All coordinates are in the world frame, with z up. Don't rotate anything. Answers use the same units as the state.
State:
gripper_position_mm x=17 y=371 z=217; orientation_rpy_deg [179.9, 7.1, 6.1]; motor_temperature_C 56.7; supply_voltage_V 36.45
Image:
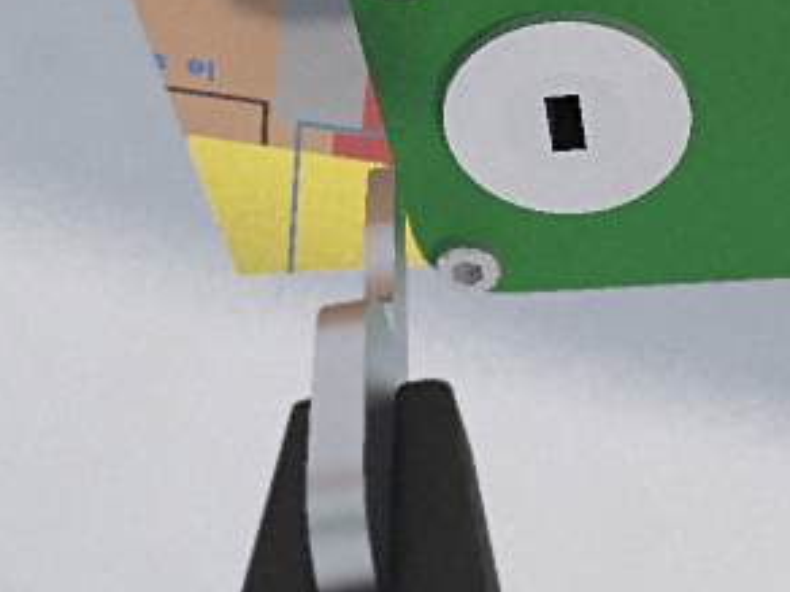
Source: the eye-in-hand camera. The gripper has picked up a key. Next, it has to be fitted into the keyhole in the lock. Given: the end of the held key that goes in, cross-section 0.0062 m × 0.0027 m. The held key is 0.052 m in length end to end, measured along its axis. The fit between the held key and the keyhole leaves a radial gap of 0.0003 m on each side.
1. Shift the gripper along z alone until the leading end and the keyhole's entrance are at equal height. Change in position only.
x=0 y=0 z=-6
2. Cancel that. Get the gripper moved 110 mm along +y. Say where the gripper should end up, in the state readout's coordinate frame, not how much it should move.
x=17 y=481 z=217
